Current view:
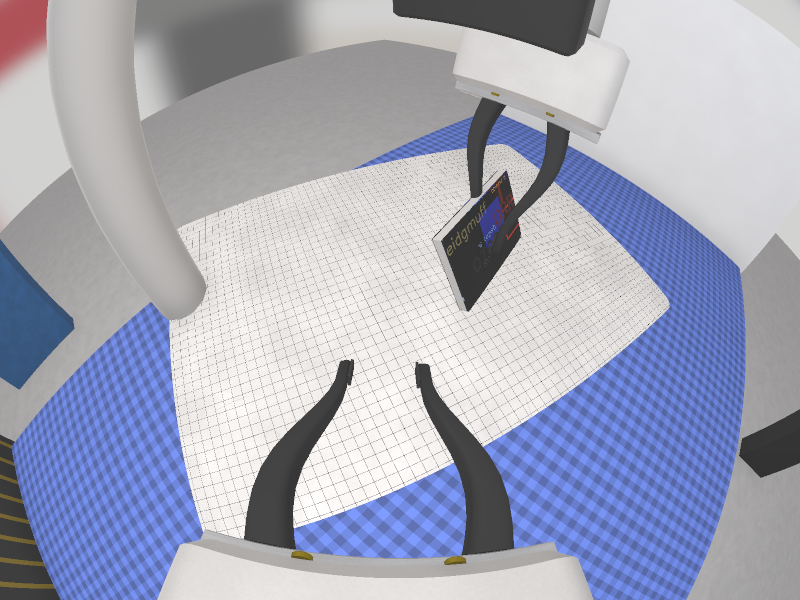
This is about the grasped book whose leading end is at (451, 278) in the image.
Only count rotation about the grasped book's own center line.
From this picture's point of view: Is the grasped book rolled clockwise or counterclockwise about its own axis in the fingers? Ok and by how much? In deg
counterclockwise, 26 degrees
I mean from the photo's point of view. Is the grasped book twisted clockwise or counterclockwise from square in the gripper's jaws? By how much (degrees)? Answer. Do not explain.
counterclockwise, 26 degrees
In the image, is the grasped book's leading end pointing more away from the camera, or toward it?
toward
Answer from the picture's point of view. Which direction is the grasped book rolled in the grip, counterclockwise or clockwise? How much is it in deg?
counterclockwise, 26 degrees
